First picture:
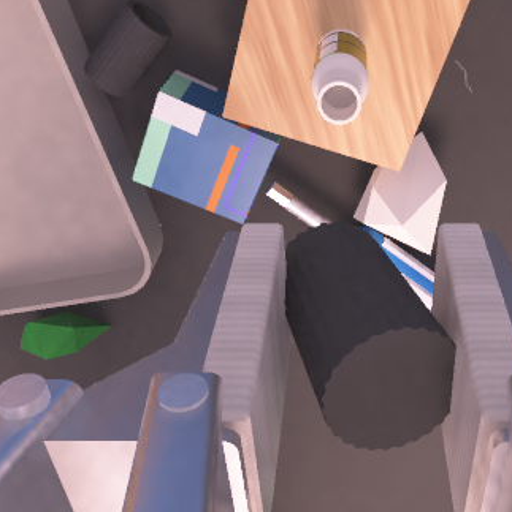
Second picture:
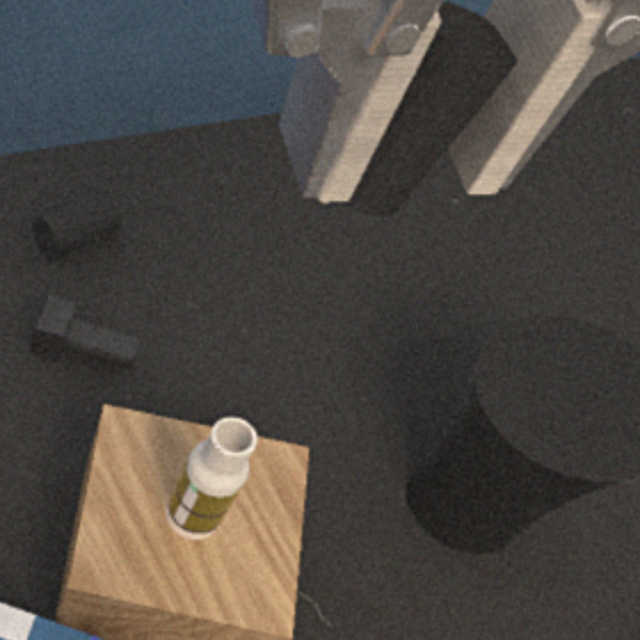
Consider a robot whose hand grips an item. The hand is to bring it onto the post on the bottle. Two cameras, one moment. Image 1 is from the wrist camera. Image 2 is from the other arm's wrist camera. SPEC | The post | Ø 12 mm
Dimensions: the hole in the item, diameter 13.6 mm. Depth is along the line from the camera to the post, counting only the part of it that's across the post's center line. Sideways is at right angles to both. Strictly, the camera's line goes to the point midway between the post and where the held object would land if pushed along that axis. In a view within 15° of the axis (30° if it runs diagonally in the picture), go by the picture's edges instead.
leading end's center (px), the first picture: (330, 273)
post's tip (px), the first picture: (339, 103)
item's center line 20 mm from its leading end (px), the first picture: (368, 342)
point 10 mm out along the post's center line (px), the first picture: (338, 117)
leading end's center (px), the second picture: (357, 184)
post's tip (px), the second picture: (234, 436)
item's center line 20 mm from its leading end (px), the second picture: (428, 89)
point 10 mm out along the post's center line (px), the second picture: (245, 415)
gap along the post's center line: 85.2 mm
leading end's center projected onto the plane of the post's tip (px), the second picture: (232, 427)
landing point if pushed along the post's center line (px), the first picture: (339, 93)
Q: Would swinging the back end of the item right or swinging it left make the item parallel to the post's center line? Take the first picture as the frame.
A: left
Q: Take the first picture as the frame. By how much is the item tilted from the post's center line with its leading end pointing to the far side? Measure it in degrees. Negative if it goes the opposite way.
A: 7
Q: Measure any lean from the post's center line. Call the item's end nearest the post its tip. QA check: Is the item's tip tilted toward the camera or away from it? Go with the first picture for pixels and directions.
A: The tip is tilted 7° away from the camera.
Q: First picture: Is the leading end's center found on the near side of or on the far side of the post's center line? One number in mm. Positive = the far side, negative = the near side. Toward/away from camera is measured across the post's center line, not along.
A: -2.8
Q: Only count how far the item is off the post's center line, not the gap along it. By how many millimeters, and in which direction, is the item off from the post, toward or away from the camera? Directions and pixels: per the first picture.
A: 2.8 mm toward the camera
